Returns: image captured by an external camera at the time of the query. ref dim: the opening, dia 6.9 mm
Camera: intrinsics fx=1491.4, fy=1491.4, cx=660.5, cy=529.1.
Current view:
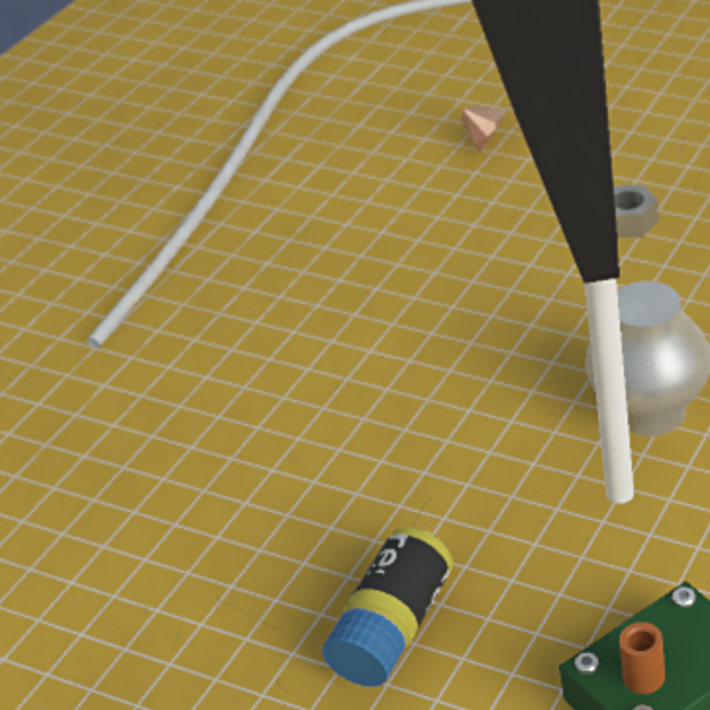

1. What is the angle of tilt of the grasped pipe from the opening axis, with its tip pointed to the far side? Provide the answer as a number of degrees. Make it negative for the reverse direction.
0
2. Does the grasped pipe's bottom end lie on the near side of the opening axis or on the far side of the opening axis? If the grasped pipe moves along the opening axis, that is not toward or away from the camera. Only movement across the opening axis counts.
far side
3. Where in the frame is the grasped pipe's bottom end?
[620, 493]
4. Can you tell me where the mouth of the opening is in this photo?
[640, 639]
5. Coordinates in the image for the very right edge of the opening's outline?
[653, 637]
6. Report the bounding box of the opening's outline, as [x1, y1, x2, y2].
[627, 628, 653, 649]
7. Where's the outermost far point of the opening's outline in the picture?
[639, 628]
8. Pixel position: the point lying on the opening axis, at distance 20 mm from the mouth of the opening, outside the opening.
[636, 588]
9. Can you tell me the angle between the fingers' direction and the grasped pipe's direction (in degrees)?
6
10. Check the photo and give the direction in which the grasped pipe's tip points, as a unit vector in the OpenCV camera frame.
[0.05, 0.68, 0.73]
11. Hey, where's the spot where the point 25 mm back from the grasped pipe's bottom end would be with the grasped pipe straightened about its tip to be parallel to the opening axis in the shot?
[612, 416]
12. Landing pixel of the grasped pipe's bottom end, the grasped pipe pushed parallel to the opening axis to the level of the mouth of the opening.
[631, 618]
